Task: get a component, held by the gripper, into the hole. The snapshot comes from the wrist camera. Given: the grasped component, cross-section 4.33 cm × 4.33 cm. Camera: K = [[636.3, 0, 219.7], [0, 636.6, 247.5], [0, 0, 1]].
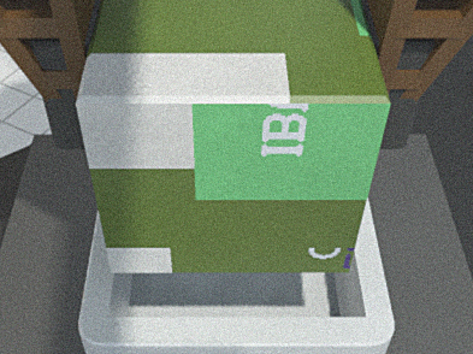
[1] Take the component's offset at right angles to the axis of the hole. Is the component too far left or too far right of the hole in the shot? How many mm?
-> Left, 1.5 mm
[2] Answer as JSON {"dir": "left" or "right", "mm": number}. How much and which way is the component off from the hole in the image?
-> {"dir": "left", "mm": 1.5}
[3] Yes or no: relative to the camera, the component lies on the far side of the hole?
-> Yes
